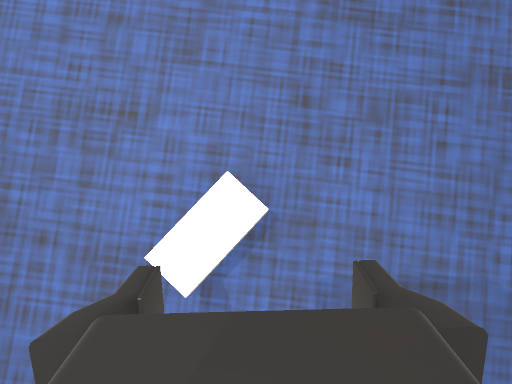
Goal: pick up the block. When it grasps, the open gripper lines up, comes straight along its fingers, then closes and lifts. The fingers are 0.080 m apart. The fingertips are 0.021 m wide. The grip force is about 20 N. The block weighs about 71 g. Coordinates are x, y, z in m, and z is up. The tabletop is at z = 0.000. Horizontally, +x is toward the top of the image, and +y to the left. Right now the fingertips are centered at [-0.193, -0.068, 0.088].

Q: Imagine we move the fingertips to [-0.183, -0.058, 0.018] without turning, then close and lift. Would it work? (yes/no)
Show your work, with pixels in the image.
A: Open fingertips: [174, 254] and [305, 250]
Their height above the table: 0.018 m
Way in: a finger hits the block at [167, 279].
Answer: no
